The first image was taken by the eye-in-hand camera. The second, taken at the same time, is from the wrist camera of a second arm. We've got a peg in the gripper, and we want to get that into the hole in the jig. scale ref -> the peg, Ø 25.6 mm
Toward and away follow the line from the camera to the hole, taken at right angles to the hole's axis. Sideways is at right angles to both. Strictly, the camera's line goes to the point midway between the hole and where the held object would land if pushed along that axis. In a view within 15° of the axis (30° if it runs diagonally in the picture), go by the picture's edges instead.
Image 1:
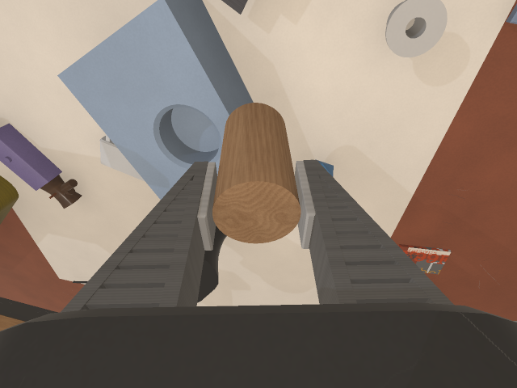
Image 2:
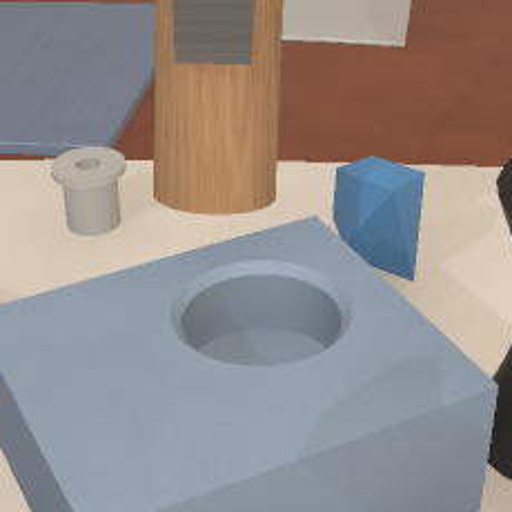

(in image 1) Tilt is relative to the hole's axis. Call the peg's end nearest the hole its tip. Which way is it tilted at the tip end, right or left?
left
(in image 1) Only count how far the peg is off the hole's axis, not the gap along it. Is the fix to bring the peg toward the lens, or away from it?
Away from the lens, 27.6 mm.
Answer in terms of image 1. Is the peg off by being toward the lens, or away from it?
Toward the lens, 27.6 mm.
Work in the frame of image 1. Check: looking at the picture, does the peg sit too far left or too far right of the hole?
Too far right
